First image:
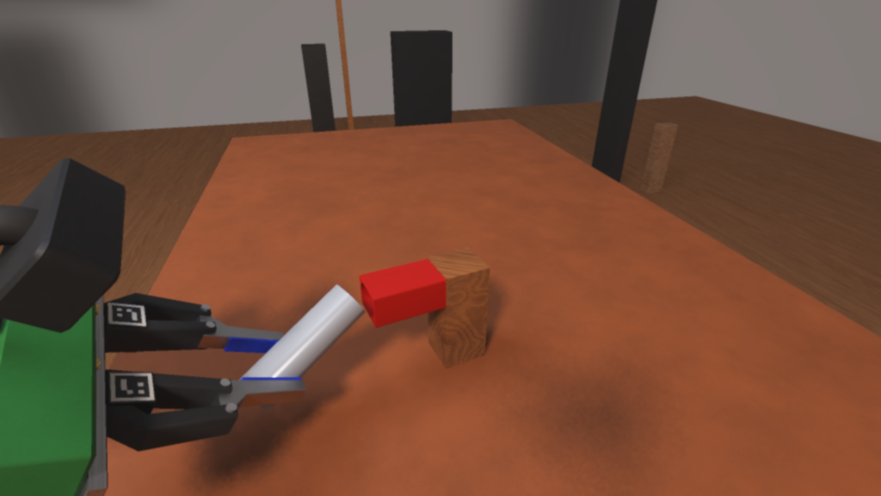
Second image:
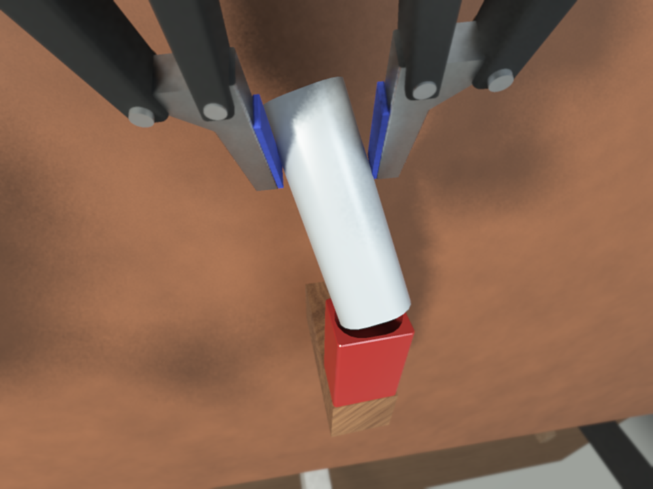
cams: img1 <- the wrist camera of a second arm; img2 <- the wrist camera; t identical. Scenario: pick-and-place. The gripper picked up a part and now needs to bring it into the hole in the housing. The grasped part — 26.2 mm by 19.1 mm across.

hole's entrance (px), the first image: [367, 301]
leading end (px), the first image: [350, 298]
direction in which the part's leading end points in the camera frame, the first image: [0.66, -0.69, 0.29]
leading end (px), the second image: [374, 310]
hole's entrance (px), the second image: [368, 315]
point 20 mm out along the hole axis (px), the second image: [374, 279]
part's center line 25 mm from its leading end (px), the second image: [353, 247]
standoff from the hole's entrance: 10.1 mm
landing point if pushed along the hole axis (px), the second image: [371, 327]
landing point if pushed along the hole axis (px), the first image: [366, 294]

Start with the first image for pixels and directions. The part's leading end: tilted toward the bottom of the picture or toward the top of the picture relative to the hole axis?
up

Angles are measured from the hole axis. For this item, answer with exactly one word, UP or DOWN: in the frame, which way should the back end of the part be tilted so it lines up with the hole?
UP

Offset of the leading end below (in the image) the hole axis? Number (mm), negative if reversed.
-4.4

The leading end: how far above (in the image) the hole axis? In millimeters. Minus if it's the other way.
4.4

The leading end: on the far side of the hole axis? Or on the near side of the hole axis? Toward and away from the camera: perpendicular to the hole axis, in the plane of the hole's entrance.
near side

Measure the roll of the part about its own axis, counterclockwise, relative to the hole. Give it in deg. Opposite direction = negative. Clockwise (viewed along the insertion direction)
-9

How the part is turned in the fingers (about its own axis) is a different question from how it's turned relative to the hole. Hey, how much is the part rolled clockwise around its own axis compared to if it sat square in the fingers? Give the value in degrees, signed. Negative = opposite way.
1

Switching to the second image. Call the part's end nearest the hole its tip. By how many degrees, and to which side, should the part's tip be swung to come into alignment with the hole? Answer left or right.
25 degrees, left

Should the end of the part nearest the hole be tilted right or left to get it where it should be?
left

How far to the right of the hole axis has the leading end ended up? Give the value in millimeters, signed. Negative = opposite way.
1.9

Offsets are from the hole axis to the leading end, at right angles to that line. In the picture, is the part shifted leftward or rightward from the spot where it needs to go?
It's shifted rightward.
